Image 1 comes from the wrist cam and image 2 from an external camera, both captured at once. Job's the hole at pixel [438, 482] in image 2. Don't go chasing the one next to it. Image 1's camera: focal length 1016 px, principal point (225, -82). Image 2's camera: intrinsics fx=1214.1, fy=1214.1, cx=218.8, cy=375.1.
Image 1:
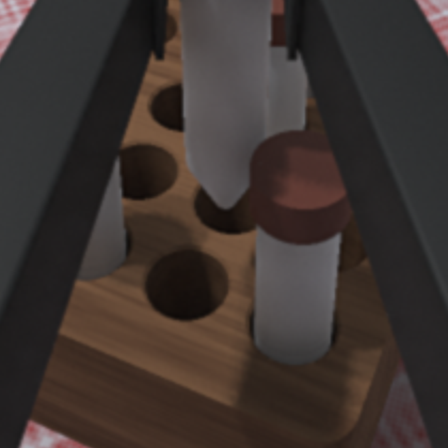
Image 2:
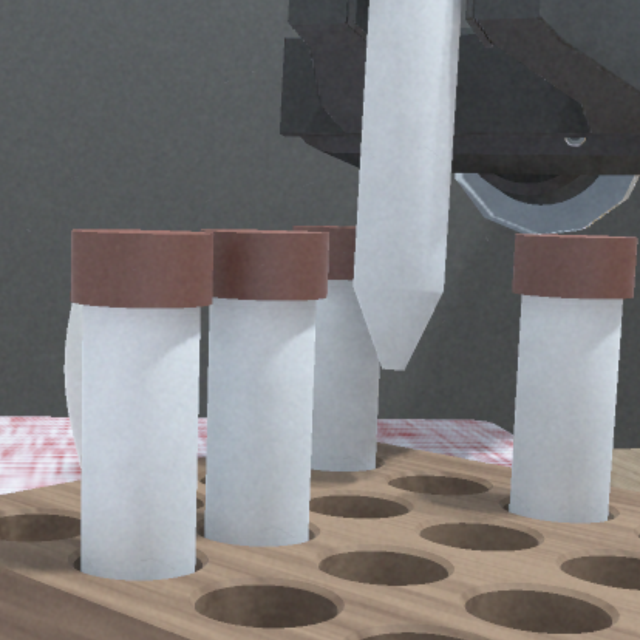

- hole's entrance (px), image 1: (187, 281)
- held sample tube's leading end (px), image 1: (225, 200)
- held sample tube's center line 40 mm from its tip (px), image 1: (225, 43)
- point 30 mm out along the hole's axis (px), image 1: (183, 171)
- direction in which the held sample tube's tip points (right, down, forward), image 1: [0.00, 0.80, 0.61]
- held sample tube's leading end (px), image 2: (393, 369)
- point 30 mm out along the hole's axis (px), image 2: (447, 296)
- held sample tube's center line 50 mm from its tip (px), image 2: (412, 49)
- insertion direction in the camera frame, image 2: [-0.02, 0.99, 0.14]
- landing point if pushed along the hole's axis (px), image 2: (388, 482)
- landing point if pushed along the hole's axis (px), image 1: (225, 265)
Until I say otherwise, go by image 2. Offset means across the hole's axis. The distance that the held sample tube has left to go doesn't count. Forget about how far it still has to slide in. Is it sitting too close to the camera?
Yes
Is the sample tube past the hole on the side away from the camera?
No
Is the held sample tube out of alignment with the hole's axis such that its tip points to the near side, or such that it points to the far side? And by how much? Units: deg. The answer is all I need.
near side, 4°
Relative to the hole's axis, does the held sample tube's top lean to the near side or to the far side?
far side
